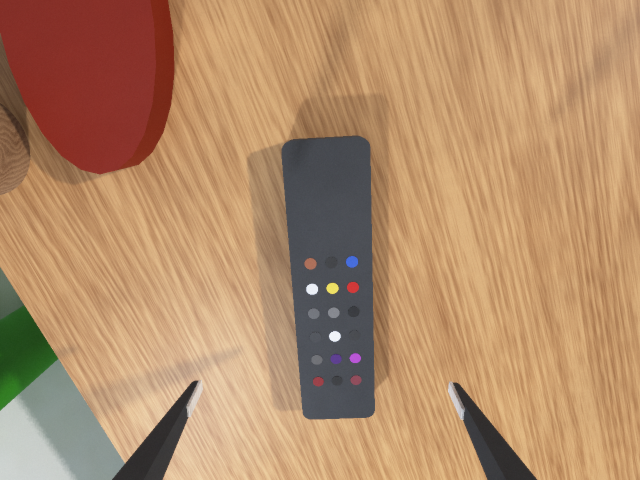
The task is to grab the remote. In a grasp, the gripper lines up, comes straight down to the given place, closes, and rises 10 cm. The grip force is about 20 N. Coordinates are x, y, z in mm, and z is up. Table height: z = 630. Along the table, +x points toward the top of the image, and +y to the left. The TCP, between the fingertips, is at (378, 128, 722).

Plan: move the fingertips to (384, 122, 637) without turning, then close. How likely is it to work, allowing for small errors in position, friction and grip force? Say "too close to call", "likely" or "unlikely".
likely

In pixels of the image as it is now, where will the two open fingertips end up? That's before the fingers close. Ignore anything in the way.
(252, 287) and (417, 287)

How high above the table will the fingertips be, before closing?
7 mm

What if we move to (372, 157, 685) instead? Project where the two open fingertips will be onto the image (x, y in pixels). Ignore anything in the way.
(169, 347) and (368, 348)

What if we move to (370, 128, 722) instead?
(204, 398) and (446, 400)

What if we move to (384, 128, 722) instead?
(201, 371) and (449, 373)
